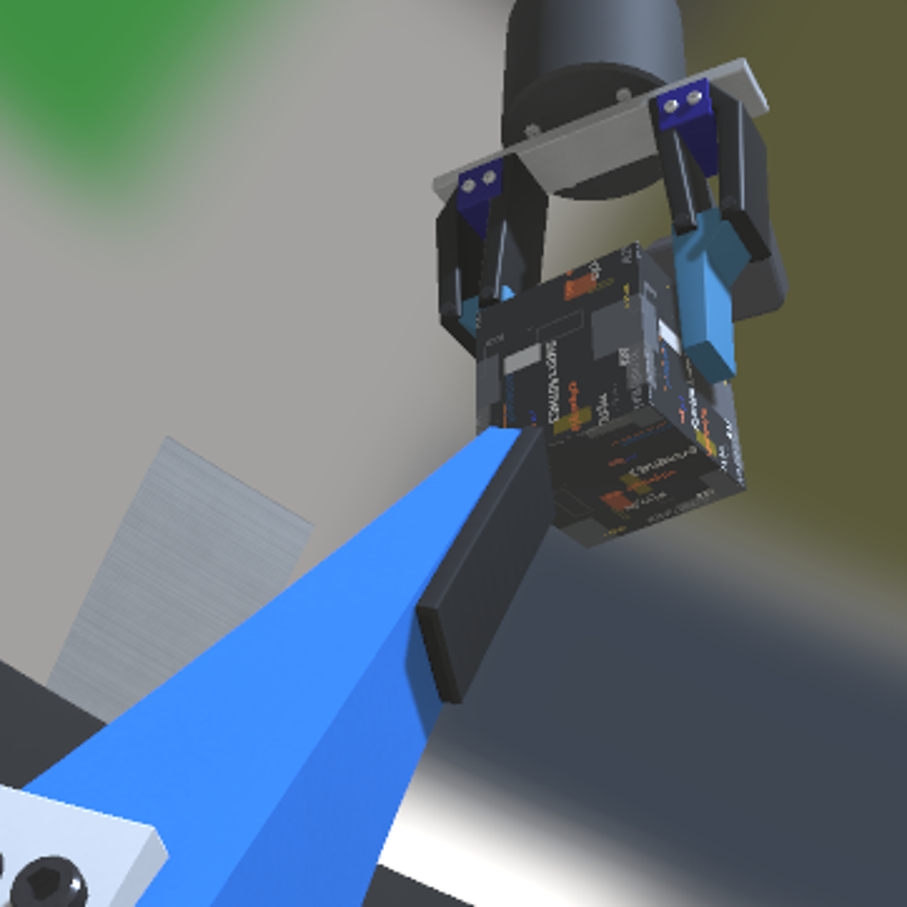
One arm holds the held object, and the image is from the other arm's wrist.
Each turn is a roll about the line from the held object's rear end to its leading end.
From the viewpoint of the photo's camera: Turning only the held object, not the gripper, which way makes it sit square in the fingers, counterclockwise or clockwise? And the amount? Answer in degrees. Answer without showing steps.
Clockwise, 4.5°
